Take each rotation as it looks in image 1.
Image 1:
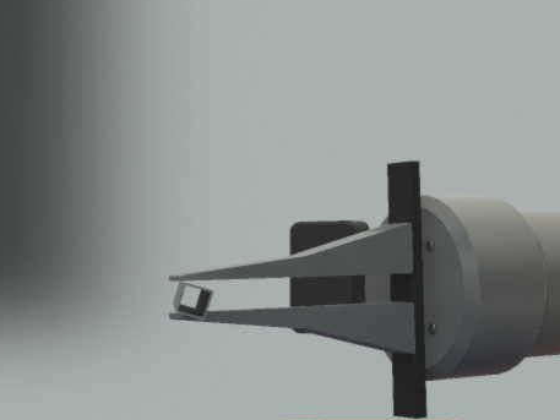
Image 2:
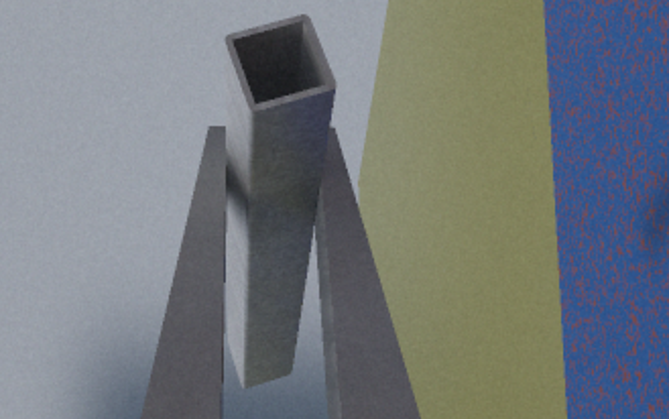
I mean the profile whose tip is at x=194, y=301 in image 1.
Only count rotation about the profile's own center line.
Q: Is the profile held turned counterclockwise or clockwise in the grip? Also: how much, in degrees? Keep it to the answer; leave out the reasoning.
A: 18 deg clockwise
